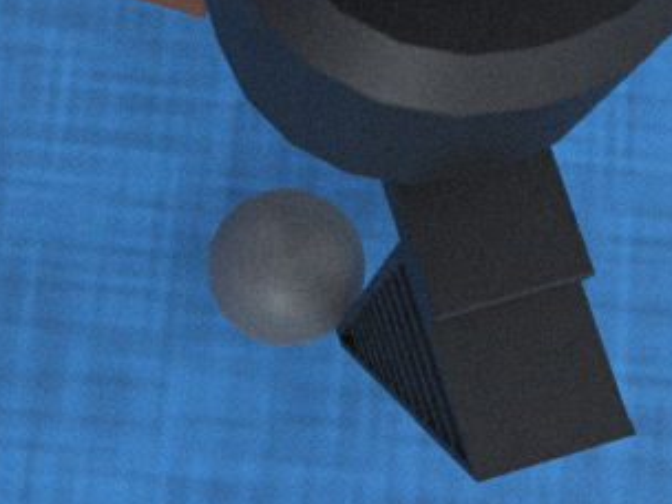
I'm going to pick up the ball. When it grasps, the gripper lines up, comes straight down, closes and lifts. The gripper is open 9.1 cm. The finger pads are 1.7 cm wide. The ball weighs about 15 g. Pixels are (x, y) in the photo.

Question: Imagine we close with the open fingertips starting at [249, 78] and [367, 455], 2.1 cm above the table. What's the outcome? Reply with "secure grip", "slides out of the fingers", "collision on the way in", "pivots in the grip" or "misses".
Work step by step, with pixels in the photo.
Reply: Way in: clear.
The fingers overlap it by 1.6 cm from their tips.
Width at the pads: 3.5 cm
Once gripped, the pads press on it about 10° from head-on.
Weight: about 15 g
Center of mass: [285, 267], 0.4 cm horizontally from the middle of where it's gripped
The pads can hold that.
Answer: secure grip
